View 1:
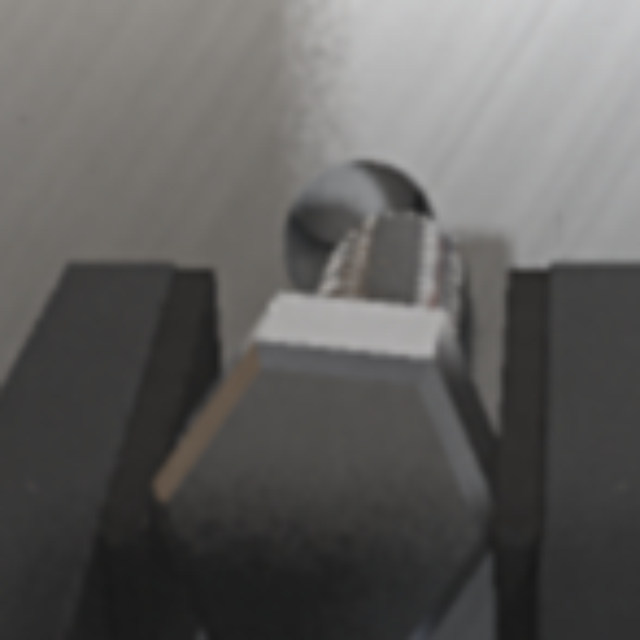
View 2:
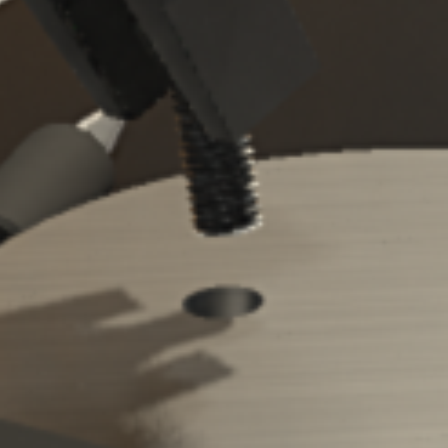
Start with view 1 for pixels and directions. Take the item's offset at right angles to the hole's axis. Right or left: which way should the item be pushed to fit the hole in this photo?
It should be pushed to the left.

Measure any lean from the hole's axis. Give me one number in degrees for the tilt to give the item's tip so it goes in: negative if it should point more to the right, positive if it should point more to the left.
+8.6°

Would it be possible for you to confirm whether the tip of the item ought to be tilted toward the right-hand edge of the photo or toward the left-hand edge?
It ought to be tilted toward the left-hand edge.
